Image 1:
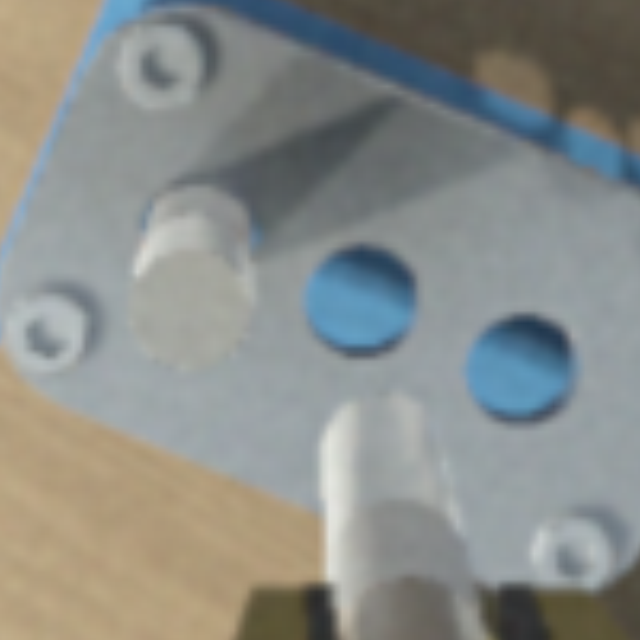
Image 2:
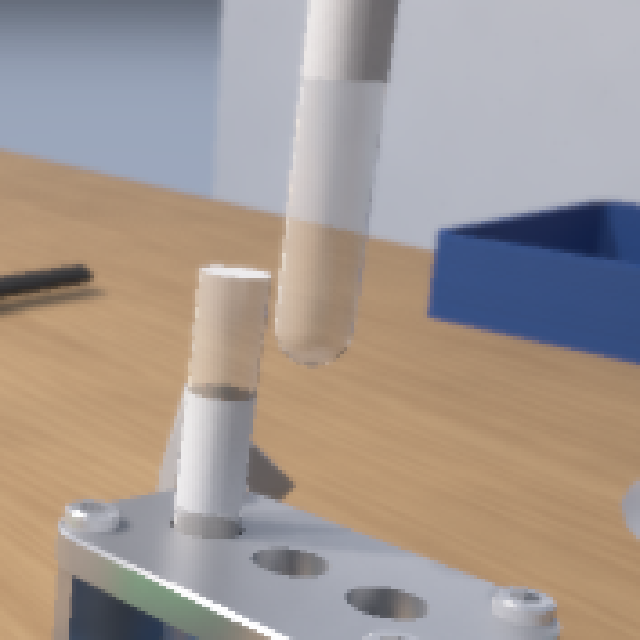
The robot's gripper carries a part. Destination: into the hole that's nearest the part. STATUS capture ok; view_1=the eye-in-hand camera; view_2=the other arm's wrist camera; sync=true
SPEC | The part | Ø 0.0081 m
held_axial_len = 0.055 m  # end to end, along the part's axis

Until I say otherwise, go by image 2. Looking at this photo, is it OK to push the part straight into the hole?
No. Move the part 1 mm right and 5 mm away from the camera. Then slide it straight in.
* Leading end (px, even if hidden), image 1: (380, 436)
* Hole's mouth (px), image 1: (362, 301)
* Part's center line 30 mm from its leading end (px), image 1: (399, 579)
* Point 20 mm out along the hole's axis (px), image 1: (374, 357)
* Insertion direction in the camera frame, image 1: [0.00, -0.20, 0.98]
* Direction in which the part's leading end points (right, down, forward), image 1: [0.01, -0.23, 0.97]
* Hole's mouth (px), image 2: (291, 562)
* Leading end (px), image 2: (309, 364)
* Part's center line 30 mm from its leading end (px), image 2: (347, 53)
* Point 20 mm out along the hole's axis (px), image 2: (315, 391)
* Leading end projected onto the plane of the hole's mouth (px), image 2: (280, 575)
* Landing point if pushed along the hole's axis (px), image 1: (365, 362)
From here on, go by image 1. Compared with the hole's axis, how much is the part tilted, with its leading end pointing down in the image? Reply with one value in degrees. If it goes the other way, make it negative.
-1.5
